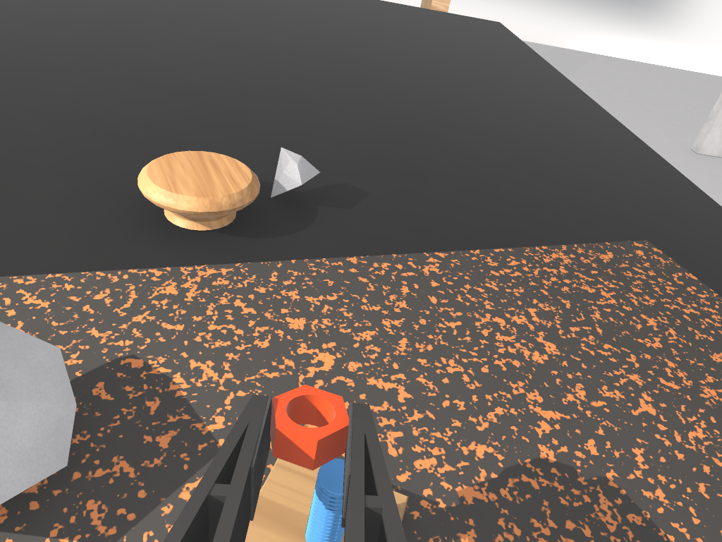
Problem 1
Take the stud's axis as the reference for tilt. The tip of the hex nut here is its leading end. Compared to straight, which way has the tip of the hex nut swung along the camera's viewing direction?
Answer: Toward the camera
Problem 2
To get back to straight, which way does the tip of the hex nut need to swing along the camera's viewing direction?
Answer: Away from the camera
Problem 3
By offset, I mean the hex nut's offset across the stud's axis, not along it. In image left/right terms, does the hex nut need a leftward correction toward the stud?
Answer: No
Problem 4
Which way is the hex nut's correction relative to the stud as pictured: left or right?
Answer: Right
